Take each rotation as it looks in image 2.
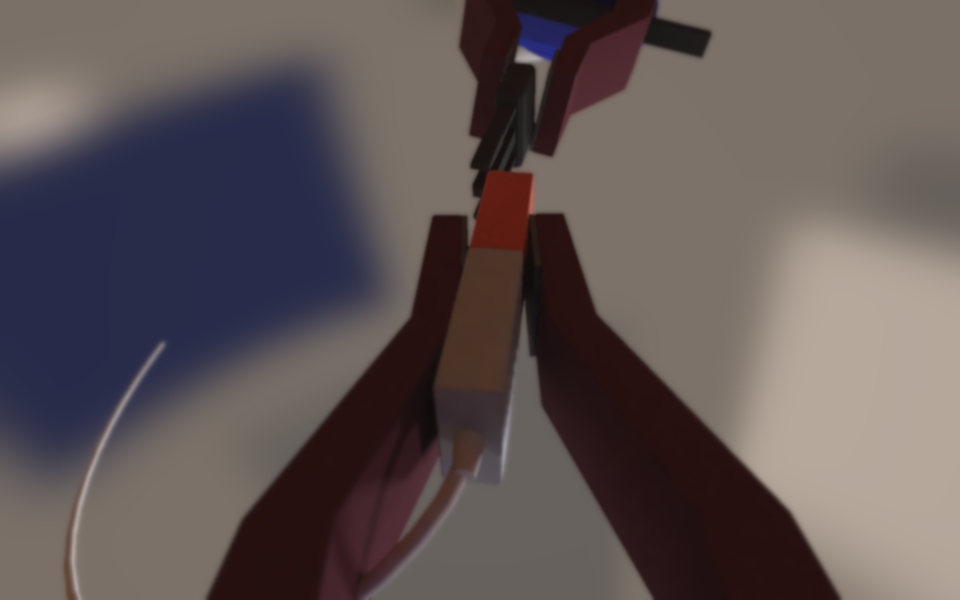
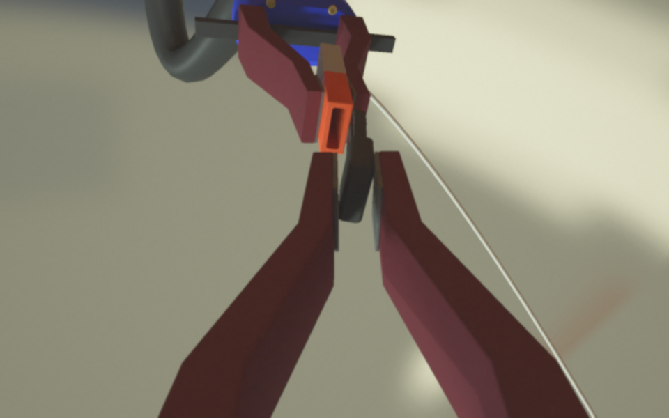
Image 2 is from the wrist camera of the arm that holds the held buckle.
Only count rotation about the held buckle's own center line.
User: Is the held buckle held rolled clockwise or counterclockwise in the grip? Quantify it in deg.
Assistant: 11° clockwise

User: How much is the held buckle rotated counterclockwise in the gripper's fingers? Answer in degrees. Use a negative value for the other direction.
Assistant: -11

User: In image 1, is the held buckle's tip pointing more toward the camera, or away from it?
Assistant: toward
